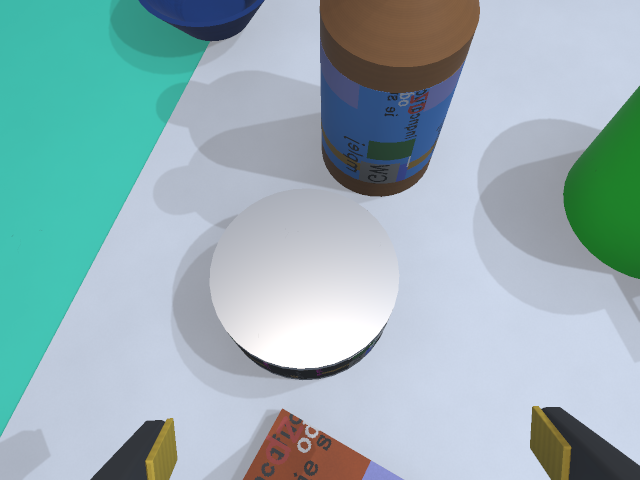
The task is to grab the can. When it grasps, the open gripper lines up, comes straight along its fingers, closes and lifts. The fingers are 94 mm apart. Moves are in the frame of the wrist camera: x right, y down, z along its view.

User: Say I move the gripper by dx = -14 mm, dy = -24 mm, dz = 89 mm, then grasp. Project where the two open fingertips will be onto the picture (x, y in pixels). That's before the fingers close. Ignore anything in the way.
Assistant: [200, 306] and [415, 299]

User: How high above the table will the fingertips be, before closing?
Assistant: 36 mm

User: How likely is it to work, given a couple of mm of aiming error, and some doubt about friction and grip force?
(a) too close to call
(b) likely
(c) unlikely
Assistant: a

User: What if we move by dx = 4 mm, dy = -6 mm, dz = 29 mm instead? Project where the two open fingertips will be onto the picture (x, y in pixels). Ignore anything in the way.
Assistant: [214, 385] and [507, 376]

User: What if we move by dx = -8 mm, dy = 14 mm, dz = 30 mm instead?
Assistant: [176, 445] and [468, 436]

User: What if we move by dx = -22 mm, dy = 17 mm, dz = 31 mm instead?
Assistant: [133, 455] and [422, 445]

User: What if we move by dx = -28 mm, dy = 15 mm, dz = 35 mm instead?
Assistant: [121, 442] and [403, 433]
